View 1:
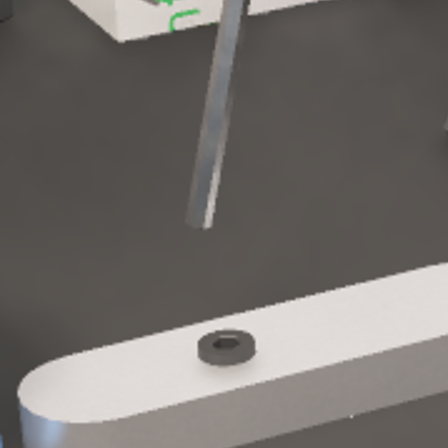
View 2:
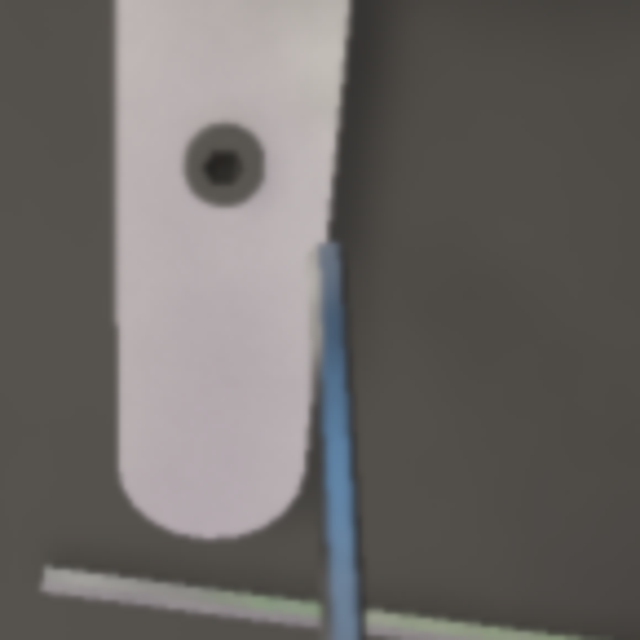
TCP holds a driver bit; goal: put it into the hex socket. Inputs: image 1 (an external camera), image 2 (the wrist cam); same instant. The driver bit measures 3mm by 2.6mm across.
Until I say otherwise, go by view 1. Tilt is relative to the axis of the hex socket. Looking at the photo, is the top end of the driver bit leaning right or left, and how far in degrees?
Right, 13.7°
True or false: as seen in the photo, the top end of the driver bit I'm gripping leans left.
False
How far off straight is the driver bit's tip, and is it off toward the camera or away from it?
6.3°, toward the camera
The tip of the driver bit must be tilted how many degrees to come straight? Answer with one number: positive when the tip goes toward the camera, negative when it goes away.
-6.3°
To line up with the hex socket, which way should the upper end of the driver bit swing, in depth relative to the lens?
Toward the lens
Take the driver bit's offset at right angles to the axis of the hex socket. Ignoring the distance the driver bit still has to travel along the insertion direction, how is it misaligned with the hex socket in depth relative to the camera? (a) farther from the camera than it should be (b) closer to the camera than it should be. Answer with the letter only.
a
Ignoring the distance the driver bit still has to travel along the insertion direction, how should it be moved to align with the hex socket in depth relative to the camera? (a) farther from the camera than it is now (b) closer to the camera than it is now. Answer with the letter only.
b
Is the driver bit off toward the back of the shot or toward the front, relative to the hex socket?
Toward the back
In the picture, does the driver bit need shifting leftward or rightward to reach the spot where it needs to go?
It needs shifting rightward.
